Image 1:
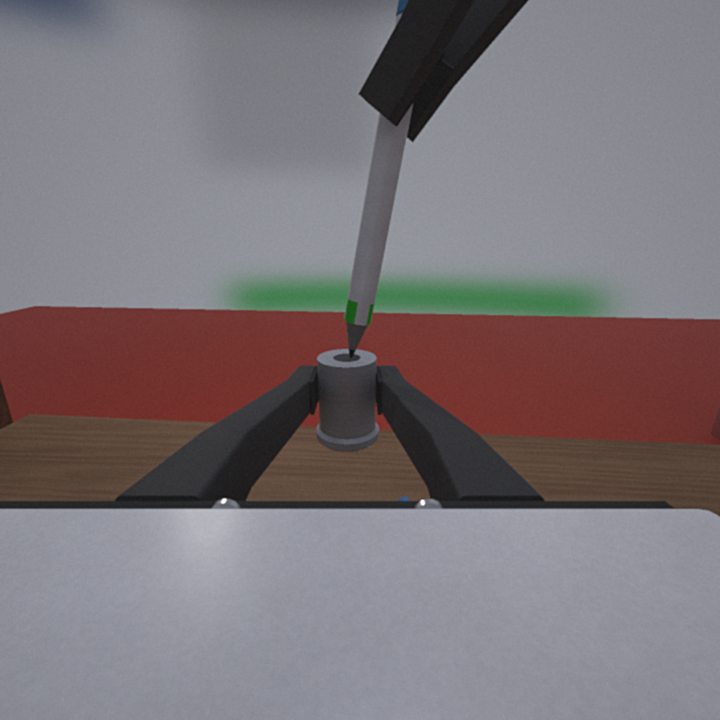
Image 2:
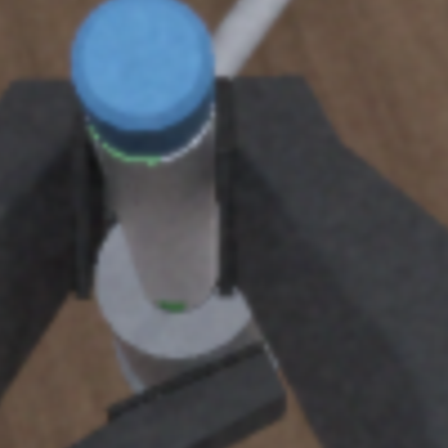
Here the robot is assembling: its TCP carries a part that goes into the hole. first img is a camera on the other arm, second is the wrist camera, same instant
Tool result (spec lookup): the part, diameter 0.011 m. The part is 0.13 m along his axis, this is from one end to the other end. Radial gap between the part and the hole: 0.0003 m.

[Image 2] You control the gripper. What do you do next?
Swing the part's tail end 10° away from the camera, pivoting on its bottom. Move the part 1.7 mm away from the camera. Then guide it straight in.
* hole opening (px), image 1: (346, 357)
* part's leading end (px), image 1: (350, 357)
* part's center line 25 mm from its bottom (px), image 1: (361, 298)
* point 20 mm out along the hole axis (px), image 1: (346, 310)
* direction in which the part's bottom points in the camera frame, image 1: [-0.18, 0.94, 0.30]
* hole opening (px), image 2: (179, 275)
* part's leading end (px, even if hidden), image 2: (179, 285)
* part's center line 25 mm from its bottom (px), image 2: (175, 260)
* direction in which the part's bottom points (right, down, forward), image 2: [0.00, 0.24, 0.97]
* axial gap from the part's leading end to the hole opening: 0.2 mm
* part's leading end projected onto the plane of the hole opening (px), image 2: (180, 286)
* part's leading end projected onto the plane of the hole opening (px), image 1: (350, 357)
